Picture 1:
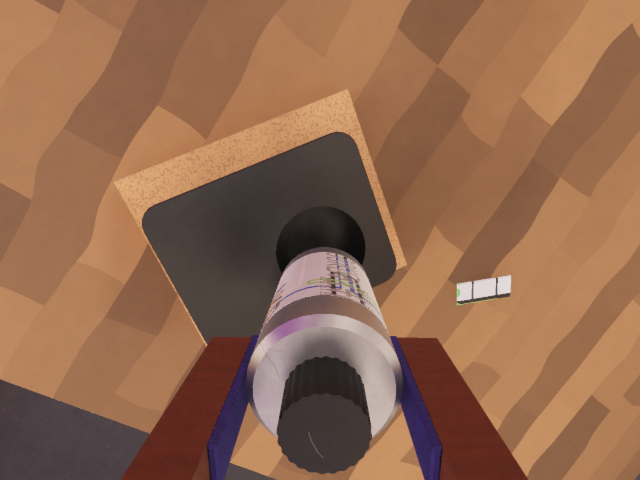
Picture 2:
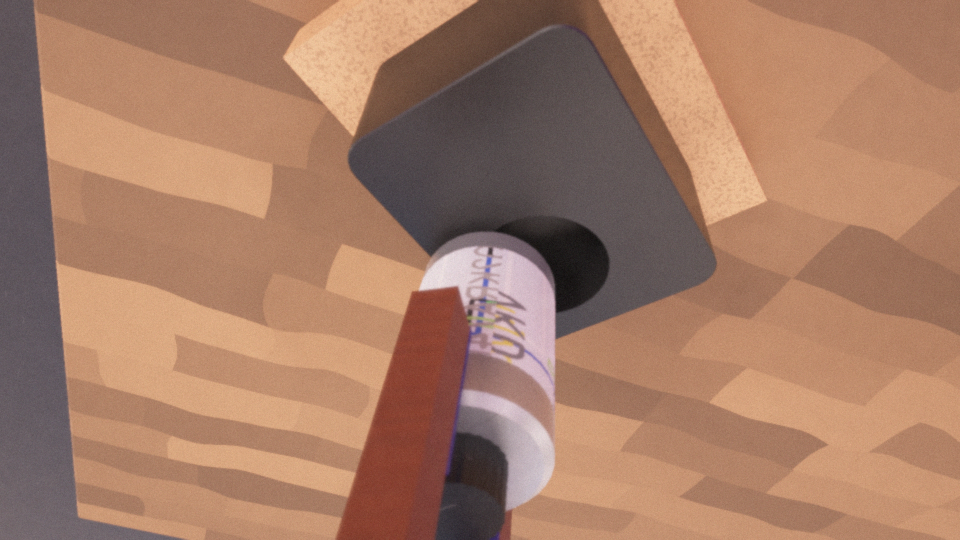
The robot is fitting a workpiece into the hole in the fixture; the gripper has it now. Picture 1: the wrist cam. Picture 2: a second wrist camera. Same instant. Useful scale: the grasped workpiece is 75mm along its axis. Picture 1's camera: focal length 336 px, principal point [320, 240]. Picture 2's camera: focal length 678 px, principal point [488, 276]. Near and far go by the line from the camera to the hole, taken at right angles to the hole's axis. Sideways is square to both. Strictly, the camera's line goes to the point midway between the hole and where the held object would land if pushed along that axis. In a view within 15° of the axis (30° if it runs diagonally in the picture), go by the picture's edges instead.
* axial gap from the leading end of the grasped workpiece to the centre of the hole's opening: 0.004 m
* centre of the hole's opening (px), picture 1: [321, 251]
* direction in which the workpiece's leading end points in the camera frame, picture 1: [0.01, -0.22, 0.97]
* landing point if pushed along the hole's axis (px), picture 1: [322, 285]
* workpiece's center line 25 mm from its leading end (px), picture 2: [481, 342]
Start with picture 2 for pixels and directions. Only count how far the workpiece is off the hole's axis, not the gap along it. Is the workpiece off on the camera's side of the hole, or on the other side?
the other side
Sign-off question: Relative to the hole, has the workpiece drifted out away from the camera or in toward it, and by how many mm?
Out away from the camera, 3 mm
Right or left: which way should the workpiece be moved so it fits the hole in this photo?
right
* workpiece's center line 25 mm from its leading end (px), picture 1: [324, 316]
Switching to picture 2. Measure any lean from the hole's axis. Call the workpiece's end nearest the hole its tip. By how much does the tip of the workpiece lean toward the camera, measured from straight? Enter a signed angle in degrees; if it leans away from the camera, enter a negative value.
-10°
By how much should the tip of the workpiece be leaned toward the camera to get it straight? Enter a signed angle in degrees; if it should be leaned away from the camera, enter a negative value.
10°
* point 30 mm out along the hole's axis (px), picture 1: [338, 275]
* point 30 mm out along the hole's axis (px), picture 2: [542, 352]
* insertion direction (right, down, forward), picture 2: [0.05, -0.69, 0.72]
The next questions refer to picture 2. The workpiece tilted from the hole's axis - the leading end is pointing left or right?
right
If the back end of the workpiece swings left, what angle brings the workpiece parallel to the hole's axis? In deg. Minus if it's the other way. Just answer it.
-2
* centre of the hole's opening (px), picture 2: [541, 268]
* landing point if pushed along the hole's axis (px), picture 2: [489, 275]
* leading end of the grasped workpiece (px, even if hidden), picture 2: [489, 284]
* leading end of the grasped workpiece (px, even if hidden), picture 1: [324, 288]
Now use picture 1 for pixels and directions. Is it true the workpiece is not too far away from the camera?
No
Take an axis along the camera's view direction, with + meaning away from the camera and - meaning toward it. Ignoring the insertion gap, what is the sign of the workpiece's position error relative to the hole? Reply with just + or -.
+
